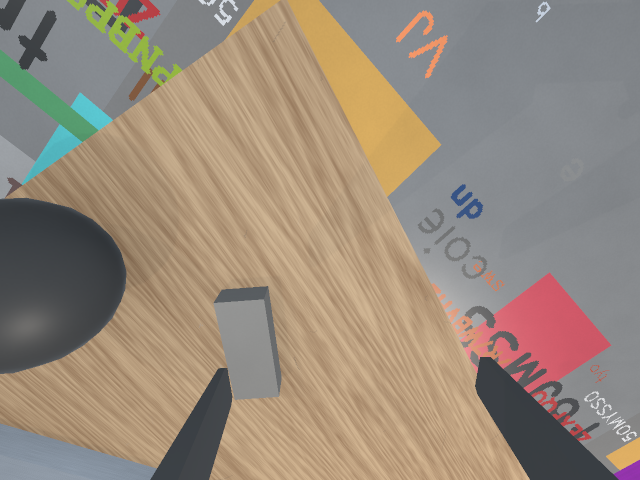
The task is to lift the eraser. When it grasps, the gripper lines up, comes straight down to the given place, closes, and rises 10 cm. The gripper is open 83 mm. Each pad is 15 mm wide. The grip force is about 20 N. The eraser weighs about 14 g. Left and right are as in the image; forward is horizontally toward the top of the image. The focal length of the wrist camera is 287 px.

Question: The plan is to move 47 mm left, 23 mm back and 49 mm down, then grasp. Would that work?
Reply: Yes.

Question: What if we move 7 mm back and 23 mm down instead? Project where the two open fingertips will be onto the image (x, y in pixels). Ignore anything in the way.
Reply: (246, 351) and (445, 343)

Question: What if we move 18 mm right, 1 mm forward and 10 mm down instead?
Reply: (287, 357) and (512, 348)
